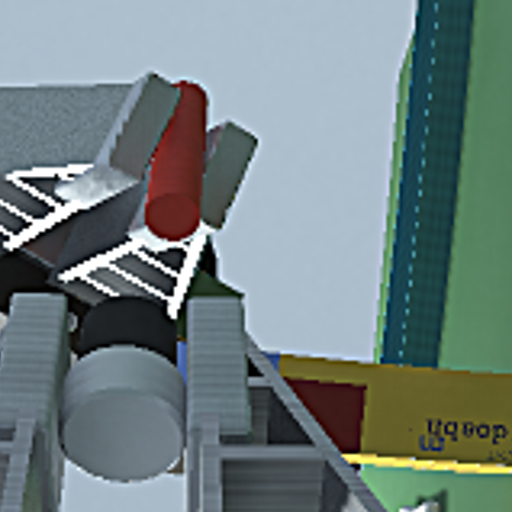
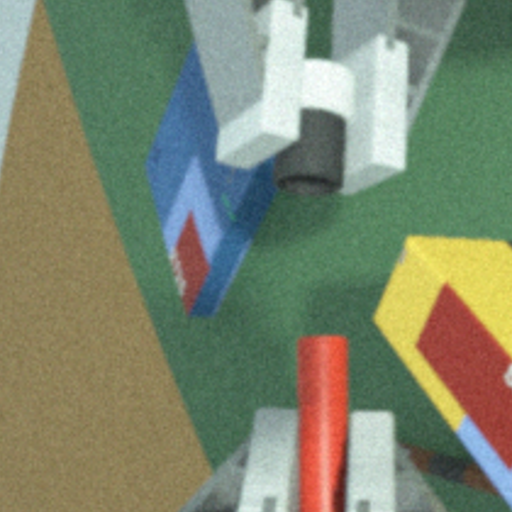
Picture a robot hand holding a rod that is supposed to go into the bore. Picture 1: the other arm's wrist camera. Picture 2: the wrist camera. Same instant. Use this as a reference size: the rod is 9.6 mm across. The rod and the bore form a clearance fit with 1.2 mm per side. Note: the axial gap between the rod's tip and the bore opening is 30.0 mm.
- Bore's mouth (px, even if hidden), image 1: x=129, y=332
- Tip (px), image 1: x=172, y=217
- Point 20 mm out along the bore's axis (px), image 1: x=134, y=257
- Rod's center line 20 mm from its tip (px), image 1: x=178, y=160
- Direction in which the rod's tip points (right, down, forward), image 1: [-0.01, 0.36, -0.93]
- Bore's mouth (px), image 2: x=308, y=185
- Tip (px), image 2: x=322, y=339
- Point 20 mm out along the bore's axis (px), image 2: x=302, y=283
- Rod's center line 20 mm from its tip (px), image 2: x=323, y=442
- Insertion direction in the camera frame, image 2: [0.01, -0.95, 0.30]
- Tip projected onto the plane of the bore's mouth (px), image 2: x=329, y=193
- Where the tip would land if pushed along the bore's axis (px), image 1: x=169, y=324

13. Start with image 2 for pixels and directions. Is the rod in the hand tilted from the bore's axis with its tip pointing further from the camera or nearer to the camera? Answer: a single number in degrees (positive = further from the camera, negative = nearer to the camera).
-1

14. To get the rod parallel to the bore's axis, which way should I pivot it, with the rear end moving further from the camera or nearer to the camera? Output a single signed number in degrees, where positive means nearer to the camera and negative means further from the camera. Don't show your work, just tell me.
1

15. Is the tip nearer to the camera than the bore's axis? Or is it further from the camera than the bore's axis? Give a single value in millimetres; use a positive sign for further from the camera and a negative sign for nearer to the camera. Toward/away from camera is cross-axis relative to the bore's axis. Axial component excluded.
4

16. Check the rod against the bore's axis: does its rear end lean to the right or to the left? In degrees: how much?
Right, 2°
